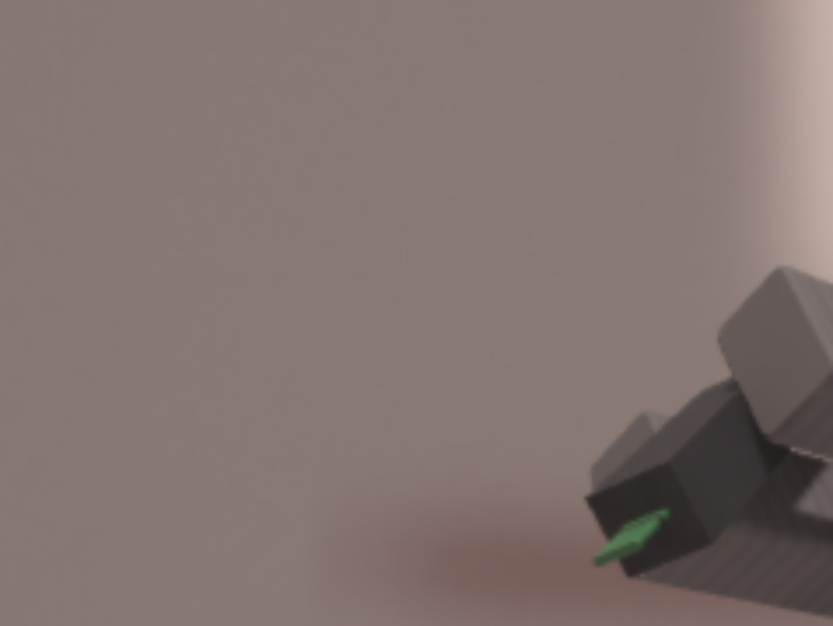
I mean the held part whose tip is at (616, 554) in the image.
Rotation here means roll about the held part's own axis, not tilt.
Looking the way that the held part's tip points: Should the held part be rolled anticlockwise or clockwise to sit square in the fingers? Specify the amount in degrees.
20° clockwise
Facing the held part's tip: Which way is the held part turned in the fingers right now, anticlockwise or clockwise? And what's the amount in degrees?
20° clockwise
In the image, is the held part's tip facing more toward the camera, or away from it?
toward
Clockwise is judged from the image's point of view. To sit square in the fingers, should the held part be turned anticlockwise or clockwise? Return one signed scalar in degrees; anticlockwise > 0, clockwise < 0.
20
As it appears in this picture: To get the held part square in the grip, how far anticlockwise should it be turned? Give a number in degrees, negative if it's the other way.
20
